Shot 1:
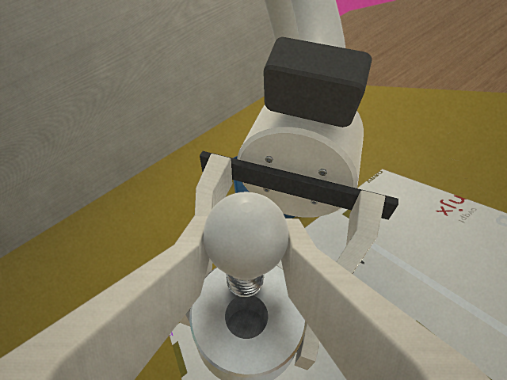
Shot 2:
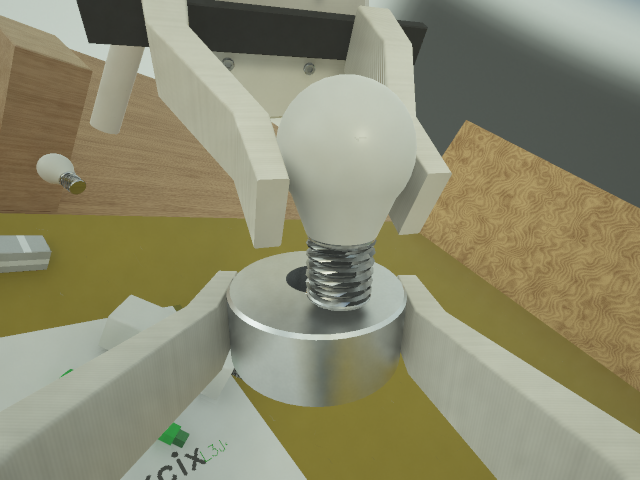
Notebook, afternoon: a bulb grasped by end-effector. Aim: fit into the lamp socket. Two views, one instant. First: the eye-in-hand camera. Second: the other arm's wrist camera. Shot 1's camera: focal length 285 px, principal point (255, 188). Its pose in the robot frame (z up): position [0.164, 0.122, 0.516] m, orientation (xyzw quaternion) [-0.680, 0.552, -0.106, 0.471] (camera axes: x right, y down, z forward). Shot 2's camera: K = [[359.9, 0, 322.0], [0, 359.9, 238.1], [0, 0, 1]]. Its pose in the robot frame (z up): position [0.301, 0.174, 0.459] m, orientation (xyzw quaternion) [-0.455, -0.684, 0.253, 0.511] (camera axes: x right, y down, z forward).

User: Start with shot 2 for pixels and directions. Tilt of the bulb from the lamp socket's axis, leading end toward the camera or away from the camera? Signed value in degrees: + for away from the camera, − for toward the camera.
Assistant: 0
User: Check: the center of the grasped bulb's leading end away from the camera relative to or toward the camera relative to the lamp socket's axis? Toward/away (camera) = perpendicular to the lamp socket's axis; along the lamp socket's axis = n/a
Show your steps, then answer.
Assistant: Shot 2: leading end at (338, 294), lamp socket at (317, 278)
Shot 1: leading end at (244, 280), lamp socket at (246, 315)
Let g be the gap along the axis, d the offset away from shot 2's camera, and s the offset to the right in shot 2
s ≈ 6.0 mm
In shot 2 it looks -4.1 mm out along the axis: 0.89 g + 0.45 d - 0.01 s = -4.1
In shot 1 it looks 14.6 mm out along the axis: 0.34 g - 0.89 d + 0.29 s = 14.6
Solving: g = 2.3 mm, d = -13.6 mm
Final answer: Toward
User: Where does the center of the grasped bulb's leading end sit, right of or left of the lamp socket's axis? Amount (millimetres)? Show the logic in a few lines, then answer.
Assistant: Leading end at (338, 294), lamp socket at (317, 278)
Gap along the axis ≈ 2.4 mm
Pushed straight in, it lands at (338, 302)
Its miss has a component of 21.8 px right
Scale that way ≈ 3.63 px/mm
Offset = 21.8 / 3.63 = 6.0 mm
Final answer: Right, 6.0 mm
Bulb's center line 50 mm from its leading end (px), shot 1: (246, 209)
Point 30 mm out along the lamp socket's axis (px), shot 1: (248, 283)
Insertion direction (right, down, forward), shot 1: [-0.04, 0.69, 0.72]
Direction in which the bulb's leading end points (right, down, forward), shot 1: [-0.04, 0.69, 0.72]
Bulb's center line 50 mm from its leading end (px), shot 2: (348, 81)
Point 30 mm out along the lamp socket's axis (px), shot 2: (319, 176)
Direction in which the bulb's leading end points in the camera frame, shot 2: [-0.03, 0.94, 0.35]
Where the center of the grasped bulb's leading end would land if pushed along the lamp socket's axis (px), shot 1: (244, 282)
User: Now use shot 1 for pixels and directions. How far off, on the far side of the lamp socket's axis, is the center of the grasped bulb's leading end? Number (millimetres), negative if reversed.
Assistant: 14.7
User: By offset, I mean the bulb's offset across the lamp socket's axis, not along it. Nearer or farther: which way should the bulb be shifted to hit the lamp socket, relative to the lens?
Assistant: Nearer
